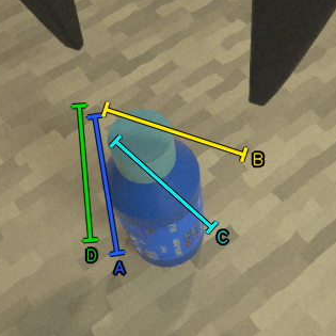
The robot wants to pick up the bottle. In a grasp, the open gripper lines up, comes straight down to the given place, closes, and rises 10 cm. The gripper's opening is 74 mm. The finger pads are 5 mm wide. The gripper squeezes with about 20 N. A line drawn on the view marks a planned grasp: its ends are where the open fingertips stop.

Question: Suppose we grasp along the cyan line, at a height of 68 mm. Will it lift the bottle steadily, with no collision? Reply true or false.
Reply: true
